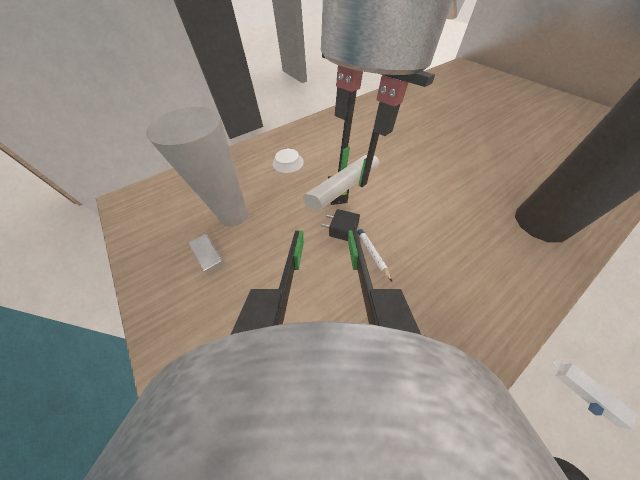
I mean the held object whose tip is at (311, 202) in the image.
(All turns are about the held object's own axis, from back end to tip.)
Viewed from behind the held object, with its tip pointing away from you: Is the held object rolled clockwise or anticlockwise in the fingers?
Clockwise
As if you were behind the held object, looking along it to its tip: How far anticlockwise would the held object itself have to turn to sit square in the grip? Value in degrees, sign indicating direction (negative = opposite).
20
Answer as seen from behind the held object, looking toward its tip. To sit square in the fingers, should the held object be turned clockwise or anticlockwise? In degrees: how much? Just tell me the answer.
Anticlockwise, 20°
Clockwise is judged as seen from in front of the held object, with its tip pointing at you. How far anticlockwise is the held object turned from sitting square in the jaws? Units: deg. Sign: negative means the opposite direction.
20
